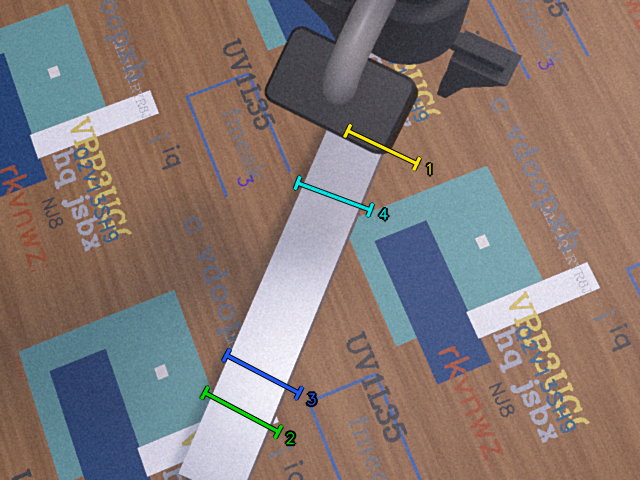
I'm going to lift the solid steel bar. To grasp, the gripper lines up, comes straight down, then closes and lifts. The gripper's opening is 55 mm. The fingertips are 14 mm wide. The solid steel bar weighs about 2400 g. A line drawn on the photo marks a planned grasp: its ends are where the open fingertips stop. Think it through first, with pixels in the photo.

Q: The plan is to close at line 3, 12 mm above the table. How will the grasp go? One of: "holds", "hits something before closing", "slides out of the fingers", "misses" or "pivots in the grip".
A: Open fingertips: (226, 355) and (298, 393)
Way in: clear.
The fingers overlap it by 15 mm from their tips.
Width at the pads: 43 mm
Once gripped, the pads press on it about 5° from head-on.
Weight: about 2400 g
Center of mass: (292, 294), 57 mm horizontally from the middle of where it's gripped
That's more twist than the pads can resist.
Answer: pivots in the grip
